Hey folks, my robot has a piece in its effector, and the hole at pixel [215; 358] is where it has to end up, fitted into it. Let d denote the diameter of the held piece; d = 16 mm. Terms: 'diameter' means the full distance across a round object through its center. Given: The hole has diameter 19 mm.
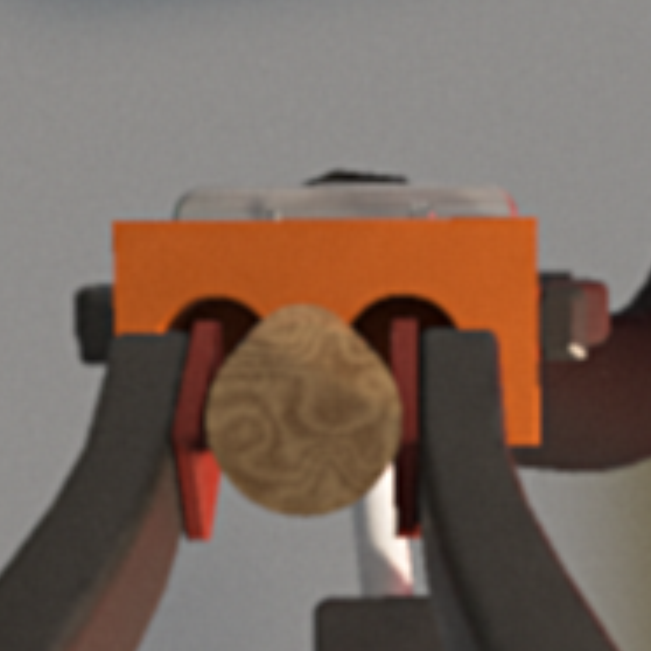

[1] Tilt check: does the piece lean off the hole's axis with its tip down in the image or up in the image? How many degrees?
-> 0°

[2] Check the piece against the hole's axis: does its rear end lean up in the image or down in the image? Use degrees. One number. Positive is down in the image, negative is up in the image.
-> 0

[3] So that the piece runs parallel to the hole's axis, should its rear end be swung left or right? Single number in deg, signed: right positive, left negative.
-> -3

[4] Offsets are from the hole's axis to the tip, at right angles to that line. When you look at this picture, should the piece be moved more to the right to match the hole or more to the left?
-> left

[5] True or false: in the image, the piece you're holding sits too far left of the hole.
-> False
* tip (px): (303, 360)
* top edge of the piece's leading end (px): (302, 303)
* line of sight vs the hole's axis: 7°

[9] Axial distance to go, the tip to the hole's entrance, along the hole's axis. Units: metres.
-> Unclear from nearly end-on: probably 0.0090 to 0.0320 m. A look from the side would help.
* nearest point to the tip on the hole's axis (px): (201, 365)
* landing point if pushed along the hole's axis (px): (309, 353)
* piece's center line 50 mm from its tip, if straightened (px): (277, 391)
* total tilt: 3°
